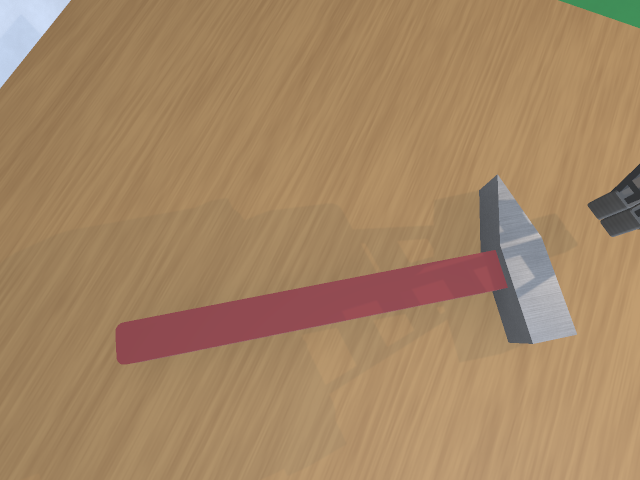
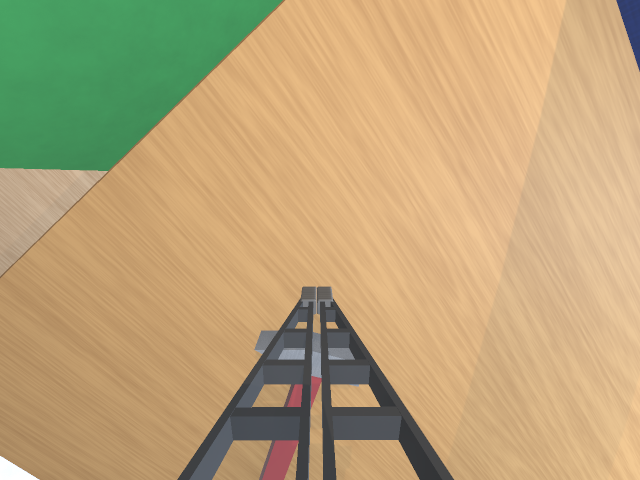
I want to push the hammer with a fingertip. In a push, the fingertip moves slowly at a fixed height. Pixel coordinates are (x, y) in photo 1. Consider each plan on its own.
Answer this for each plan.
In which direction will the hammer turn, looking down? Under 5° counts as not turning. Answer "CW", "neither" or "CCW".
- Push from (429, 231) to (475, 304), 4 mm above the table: CCW
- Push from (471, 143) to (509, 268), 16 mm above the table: CW
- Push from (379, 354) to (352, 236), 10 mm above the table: CW
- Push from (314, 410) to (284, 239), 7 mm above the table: CW
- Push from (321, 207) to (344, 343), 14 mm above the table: CCW
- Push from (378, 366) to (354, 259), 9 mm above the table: CW
